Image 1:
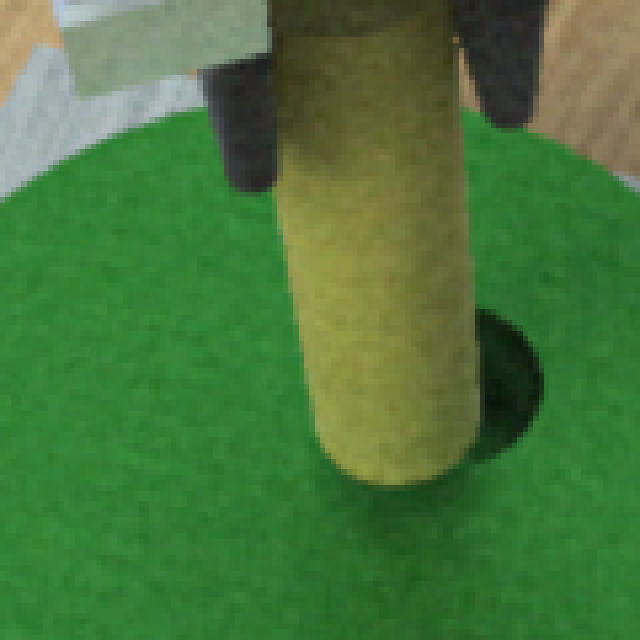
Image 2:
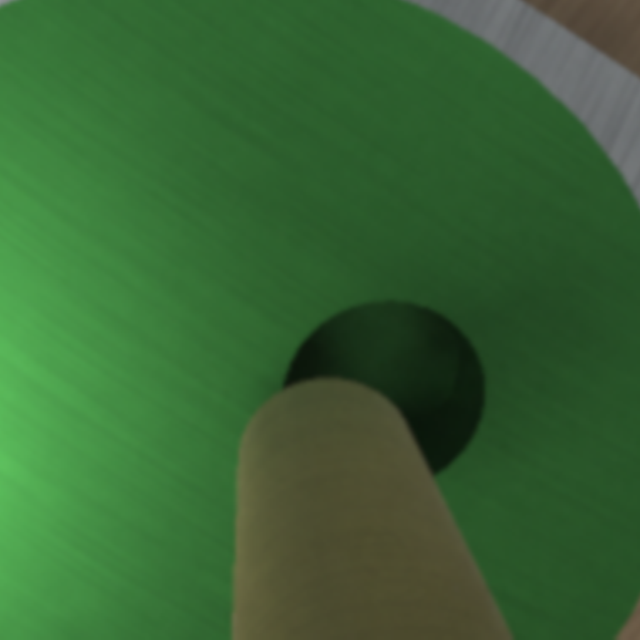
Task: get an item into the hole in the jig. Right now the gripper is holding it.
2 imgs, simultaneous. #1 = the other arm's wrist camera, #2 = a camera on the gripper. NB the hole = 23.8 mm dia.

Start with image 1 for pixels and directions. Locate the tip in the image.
[397, 413]
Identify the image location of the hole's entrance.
[444, 384]
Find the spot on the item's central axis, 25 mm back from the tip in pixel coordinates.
[382, 291]
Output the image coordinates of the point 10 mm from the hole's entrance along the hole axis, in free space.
[441, 339]
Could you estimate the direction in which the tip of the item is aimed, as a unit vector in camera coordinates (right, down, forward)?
[0.03, 0.45, 0.89]
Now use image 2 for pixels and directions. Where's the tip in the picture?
[326, 459]
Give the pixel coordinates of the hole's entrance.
[384, 398]
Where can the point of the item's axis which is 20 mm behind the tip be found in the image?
[339, 523]
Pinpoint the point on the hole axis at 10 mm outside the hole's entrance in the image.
[395, 421]
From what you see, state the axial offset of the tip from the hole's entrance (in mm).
5.6
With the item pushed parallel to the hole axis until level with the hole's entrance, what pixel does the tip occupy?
[322, 444]
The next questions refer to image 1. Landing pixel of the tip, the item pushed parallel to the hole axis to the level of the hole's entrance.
[400, 438]
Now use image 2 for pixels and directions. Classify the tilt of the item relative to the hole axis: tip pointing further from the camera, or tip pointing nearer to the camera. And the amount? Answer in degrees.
0°
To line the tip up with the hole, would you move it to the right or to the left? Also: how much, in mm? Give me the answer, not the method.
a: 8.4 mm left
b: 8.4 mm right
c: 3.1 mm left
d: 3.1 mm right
b
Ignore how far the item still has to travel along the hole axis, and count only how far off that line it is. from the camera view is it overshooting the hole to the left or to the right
to the left
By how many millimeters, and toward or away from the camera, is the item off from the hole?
3.2 mm away from the camera.
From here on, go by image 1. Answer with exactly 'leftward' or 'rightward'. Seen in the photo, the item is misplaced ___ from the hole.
leftward
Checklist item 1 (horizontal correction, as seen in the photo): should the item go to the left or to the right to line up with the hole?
Right
